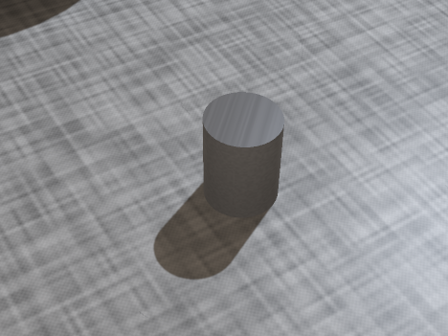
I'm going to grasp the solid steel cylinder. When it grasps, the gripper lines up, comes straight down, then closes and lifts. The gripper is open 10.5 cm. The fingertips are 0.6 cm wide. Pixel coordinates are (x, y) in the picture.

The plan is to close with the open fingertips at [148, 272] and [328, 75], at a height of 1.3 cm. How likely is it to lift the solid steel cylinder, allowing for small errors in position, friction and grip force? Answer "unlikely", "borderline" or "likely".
likely
